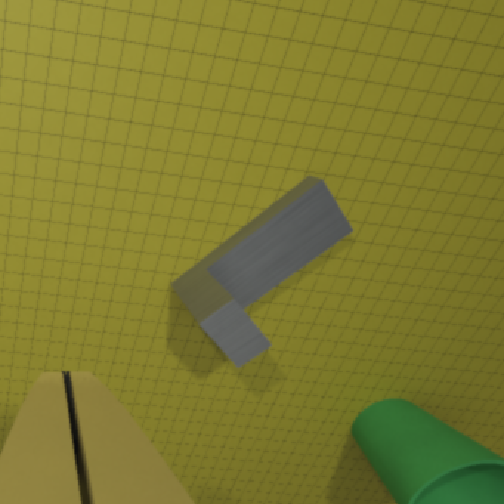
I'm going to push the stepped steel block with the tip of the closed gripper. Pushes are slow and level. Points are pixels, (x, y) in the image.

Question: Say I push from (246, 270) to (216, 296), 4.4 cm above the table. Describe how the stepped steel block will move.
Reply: It slides, and turns counterclockwise by about 15° (seen from above).
